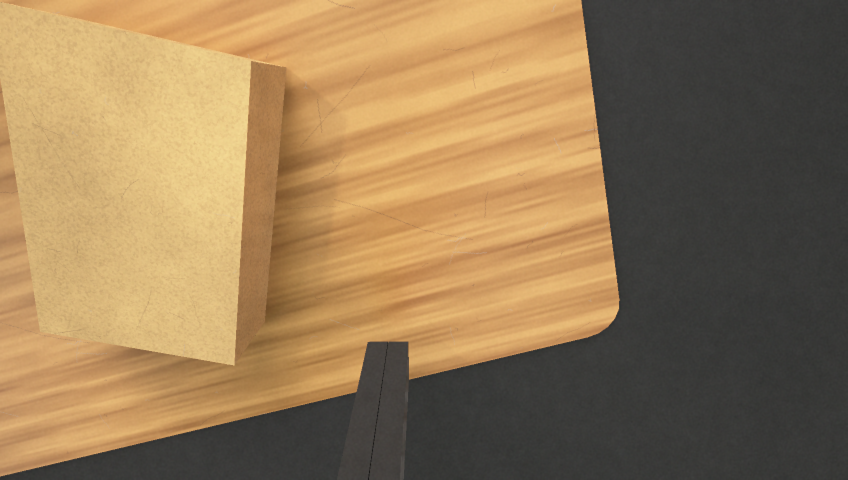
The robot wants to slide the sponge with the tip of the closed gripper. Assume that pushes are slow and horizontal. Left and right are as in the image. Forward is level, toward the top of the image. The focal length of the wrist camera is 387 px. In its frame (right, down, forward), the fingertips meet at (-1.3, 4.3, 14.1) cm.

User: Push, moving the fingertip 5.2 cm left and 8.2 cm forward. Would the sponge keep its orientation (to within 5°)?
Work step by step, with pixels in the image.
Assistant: The push goes from (388, 358) to (200, 124).
In the image, it goes mostly up.
The center of mass is at (161, 201). Projected to the push's height, it's at (152, 205).
The push's line passes right of the center of mass.
Pushing up, right of the center of mass, turns it counterclockwise.
Answer: No.

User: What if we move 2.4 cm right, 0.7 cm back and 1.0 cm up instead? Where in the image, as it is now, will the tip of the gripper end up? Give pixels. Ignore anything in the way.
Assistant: (456, 393)
